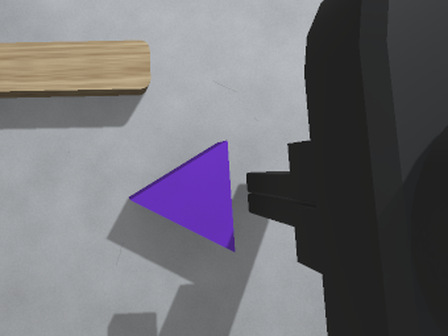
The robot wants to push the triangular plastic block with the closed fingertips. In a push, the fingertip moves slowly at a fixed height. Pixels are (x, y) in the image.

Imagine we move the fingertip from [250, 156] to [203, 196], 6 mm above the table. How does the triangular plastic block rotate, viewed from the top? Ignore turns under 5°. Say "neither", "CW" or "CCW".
neither
